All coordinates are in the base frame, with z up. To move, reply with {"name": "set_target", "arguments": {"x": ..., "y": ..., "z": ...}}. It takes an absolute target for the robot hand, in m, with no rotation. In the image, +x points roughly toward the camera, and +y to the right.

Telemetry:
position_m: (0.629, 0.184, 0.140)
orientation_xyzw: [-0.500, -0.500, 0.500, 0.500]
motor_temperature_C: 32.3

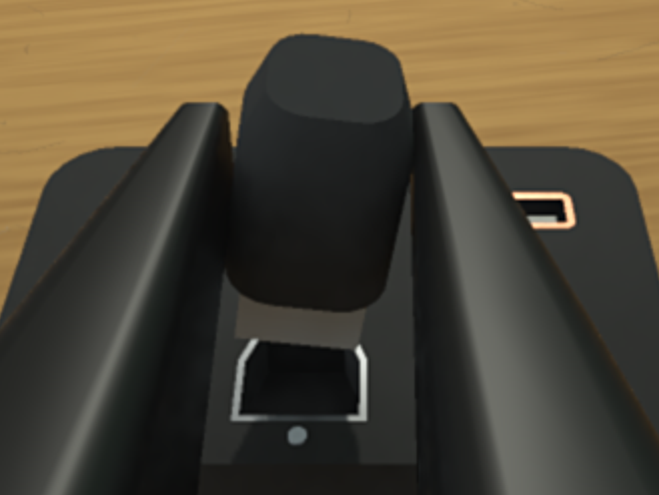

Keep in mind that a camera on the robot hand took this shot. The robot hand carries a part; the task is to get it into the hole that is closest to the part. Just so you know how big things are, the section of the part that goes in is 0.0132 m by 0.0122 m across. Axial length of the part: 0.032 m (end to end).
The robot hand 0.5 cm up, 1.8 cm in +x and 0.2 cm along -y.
{"name": "set_target", "arguments": {"x": 0.647, "y": 0.182, "z": 0.145}}
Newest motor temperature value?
32.3 C
